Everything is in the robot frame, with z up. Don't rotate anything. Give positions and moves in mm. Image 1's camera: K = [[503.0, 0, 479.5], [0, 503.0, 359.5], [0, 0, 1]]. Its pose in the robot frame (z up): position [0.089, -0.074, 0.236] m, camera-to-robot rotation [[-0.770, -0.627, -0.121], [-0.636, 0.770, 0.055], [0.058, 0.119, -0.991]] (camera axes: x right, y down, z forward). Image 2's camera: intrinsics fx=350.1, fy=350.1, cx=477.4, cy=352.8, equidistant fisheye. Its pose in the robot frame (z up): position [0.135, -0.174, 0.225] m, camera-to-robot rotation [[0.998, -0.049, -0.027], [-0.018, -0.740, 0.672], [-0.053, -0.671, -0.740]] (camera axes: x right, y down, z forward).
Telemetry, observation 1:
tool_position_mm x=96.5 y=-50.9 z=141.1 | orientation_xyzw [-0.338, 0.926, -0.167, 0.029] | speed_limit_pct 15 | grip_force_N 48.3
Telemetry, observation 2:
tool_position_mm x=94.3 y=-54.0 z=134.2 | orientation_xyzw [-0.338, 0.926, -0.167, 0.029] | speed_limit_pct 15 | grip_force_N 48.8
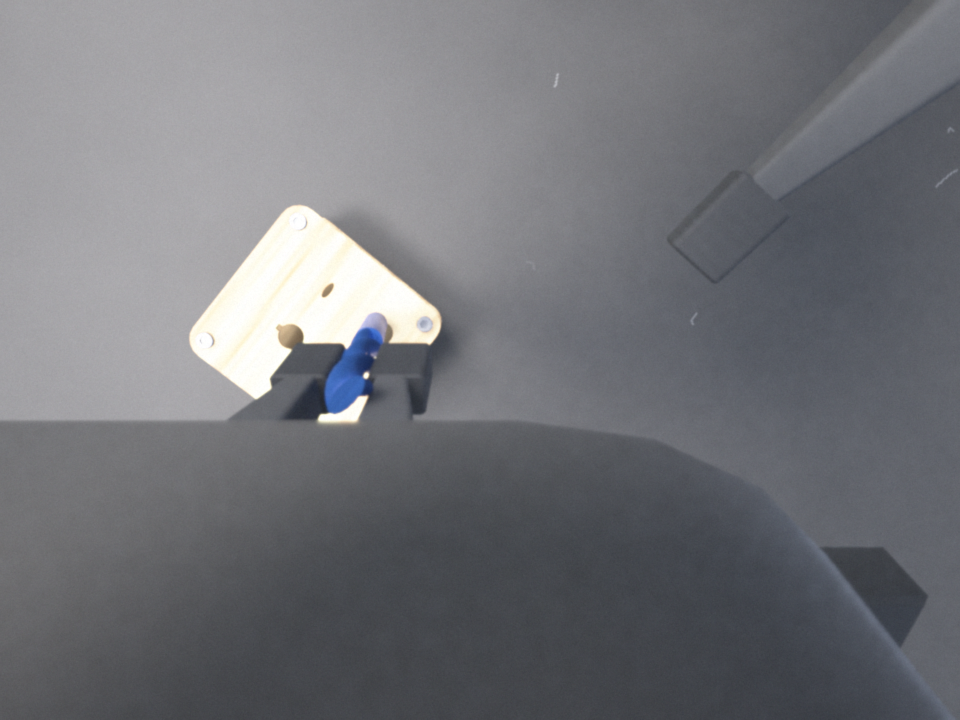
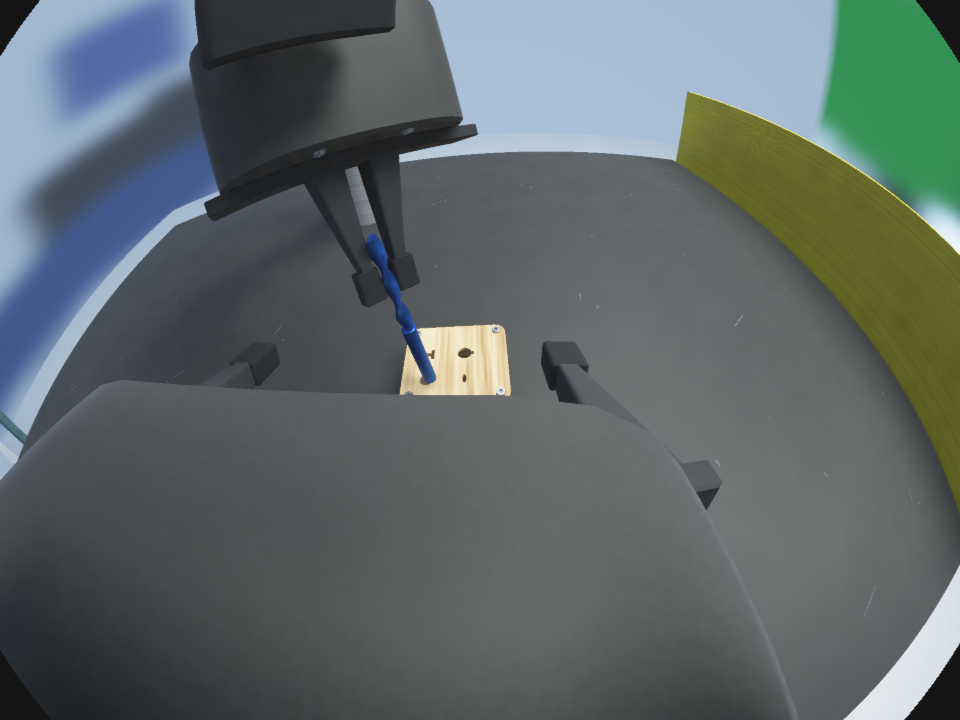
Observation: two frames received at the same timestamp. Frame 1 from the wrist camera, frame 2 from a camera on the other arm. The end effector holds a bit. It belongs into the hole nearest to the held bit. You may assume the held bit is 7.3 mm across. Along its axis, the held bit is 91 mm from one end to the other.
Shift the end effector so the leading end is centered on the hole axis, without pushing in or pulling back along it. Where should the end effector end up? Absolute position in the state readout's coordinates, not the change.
x=91.0 y=-52.1 z=134.2

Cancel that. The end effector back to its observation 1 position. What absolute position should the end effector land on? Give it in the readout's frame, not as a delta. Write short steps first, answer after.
Now at x=94.3 y=-54.0 z=134.2
Move by x=2.2 y=3.1 z=6.9
x: 94.3 + 2.2 = 96.5
y: -54.0 + 3.1 = -50.9
z: 134.2 + 6.9 = 141.1
So: x=96.5 y=-50.9 z=141.1

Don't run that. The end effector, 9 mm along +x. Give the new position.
x=103.3 y=-54.0 z=134.2
